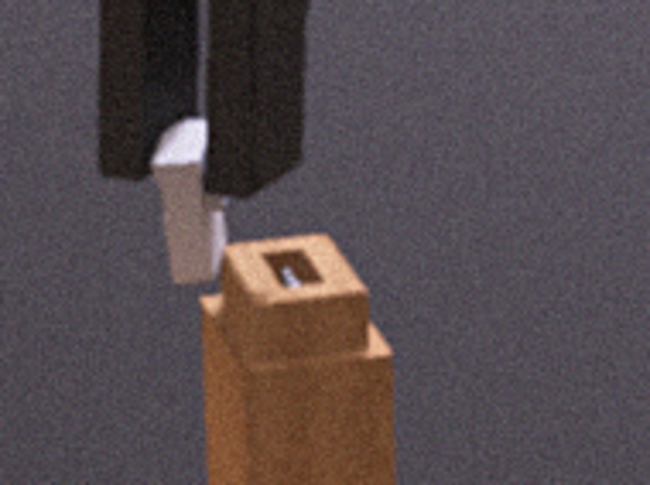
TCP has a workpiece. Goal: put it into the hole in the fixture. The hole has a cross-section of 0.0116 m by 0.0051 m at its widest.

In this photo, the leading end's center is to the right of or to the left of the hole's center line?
left
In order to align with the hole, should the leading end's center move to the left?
no
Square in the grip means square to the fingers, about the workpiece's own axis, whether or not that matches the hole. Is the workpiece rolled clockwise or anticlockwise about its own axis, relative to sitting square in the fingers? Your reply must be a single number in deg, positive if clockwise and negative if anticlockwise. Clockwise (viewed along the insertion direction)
-19
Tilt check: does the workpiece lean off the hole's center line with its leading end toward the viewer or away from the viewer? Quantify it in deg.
away, 1°
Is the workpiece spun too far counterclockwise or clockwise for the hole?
Clockwise
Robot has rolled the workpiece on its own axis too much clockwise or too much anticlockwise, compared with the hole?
clockwise
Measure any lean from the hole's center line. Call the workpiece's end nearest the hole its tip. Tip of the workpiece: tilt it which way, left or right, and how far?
5° to the left
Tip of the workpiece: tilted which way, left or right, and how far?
5° to the right
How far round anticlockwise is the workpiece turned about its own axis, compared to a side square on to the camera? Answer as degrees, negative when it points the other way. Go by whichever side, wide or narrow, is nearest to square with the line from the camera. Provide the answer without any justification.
-11
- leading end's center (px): (200, 264)
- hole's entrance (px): (292, 267)
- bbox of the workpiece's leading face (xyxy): [172, 243, 226, 285]
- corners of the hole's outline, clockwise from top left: (258, 252), (303, 247), (327, 283), (281, 288)
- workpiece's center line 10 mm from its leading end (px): (188, 180)
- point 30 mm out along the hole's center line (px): (284, 8)
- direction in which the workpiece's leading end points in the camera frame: [0.09, 0.95, 0.30]
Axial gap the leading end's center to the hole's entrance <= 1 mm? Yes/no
yes
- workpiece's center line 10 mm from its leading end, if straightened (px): (196, 178)
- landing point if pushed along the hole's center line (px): (200, 268)
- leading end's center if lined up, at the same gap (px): (292, 263)
